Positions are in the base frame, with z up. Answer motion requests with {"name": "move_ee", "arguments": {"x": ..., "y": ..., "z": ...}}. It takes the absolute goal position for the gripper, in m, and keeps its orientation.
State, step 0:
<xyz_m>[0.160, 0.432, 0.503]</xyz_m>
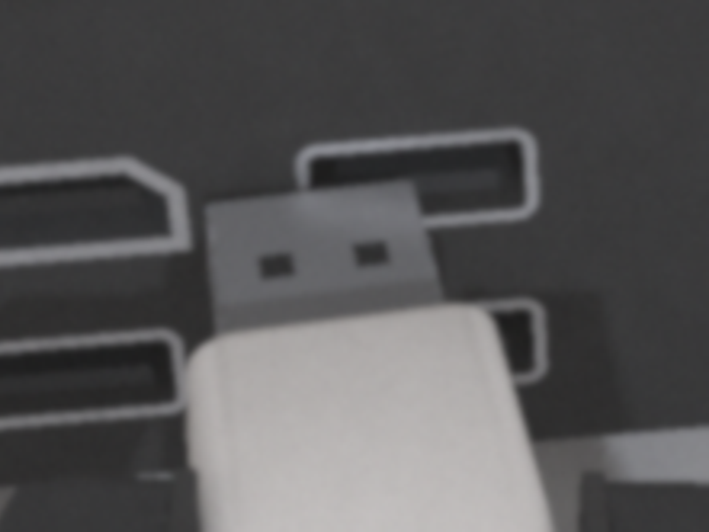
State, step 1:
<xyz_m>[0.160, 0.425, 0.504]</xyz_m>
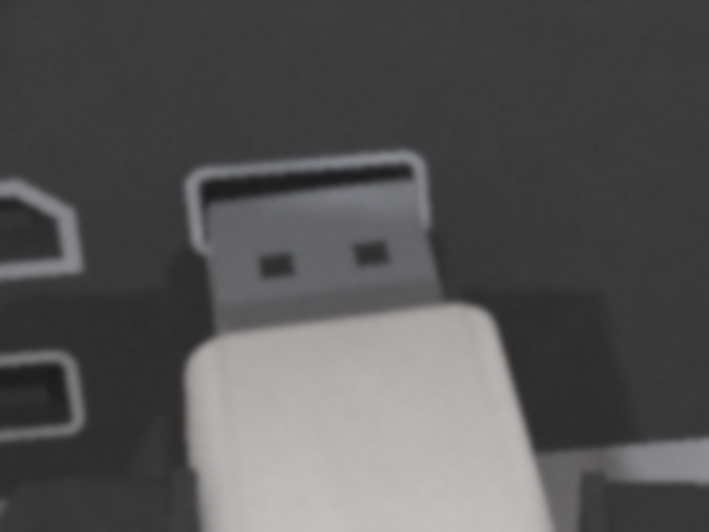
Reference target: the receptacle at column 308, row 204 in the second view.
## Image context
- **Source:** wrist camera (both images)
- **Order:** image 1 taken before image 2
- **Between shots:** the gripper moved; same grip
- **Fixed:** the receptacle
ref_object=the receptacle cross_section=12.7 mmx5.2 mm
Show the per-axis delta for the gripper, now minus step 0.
[0.000, -0.007, 0.001]
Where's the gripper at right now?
[0.160, 0.425, 0.504]
